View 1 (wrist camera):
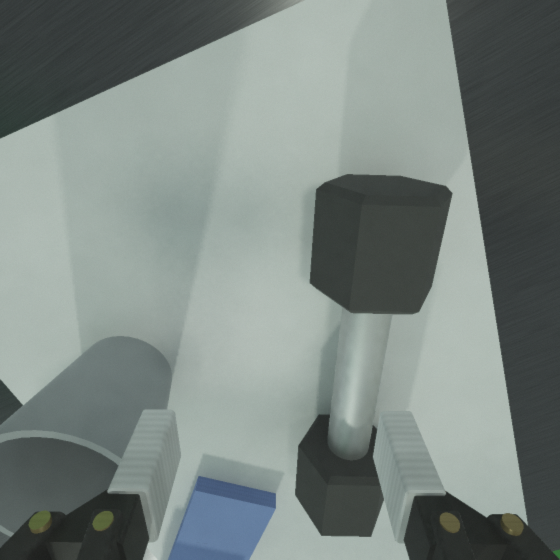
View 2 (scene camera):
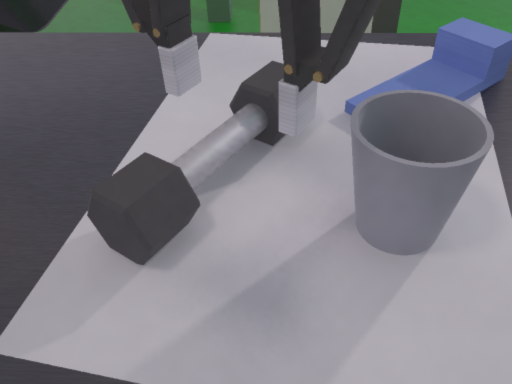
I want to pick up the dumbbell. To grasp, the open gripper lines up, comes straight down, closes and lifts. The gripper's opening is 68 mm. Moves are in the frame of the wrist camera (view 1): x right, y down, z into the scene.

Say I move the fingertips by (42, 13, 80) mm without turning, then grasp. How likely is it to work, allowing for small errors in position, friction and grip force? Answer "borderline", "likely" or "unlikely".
borderline

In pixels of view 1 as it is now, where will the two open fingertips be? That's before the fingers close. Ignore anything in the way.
(292, 398) and (414, 399)

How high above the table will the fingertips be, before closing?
23 mm
